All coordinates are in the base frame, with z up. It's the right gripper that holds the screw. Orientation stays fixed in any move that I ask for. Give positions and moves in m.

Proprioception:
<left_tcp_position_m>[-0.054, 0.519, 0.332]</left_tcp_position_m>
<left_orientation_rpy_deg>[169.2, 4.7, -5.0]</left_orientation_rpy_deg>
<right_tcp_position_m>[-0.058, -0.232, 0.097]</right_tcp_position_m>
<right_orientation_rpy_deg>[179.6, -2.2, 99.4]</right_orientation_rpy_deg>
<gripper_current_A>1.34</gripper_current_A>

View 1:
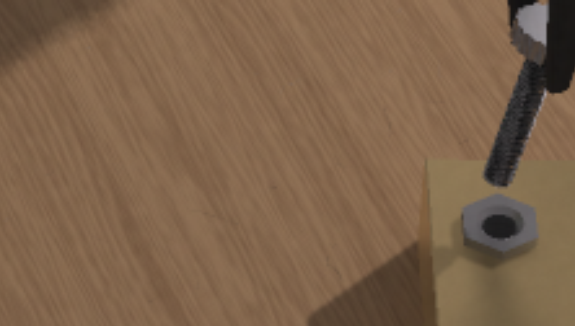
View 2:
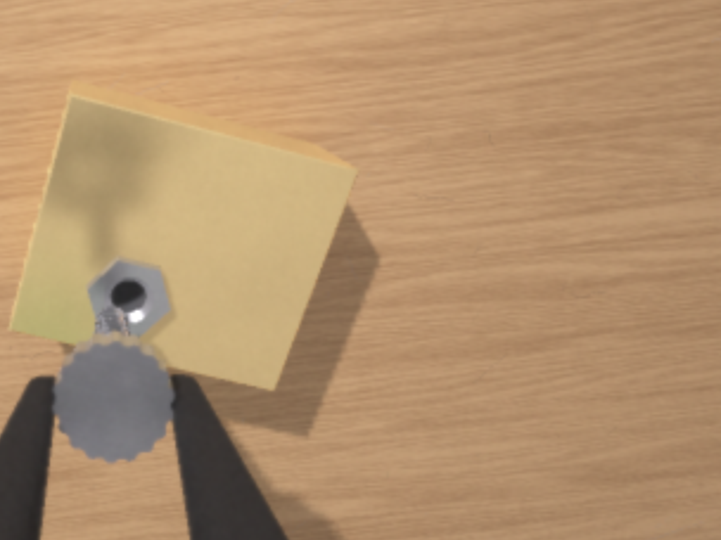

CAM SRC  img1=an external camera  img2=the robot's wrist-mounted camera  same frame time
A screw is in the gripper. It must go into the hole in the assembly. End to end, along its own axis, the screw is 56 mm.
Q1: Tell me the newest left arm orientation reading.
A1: [169.2, 4.7, -5.0]
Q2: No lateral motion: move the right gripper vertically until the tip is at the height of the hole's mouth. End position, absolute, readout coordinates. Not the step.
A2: [-0.058, -0.232, 0.084]
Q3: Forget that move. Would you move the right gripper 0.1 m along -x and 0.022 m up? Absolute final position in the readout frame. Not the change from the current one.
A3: [-0.158, -0.232, 0.119]
